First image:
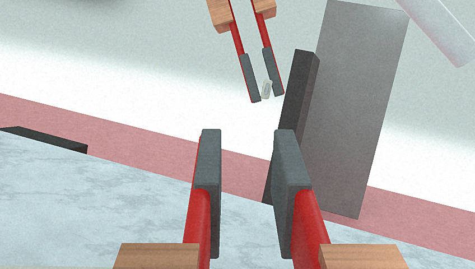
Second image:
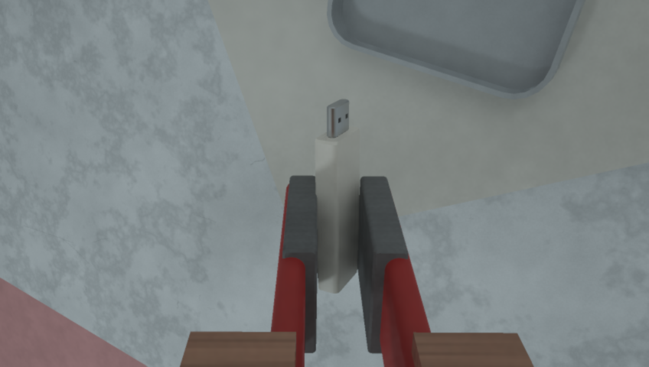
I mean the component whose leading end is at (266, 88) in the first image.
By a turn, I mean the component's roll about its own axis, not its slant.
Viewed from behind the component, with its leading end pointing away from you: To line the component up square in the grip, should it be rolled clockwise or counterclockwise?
clockwise

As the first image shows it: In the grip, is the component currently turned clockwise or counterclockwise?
clockwise

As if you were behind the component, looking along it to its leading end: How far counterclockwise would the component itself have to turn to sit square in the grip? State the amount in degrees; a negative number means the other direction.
-28
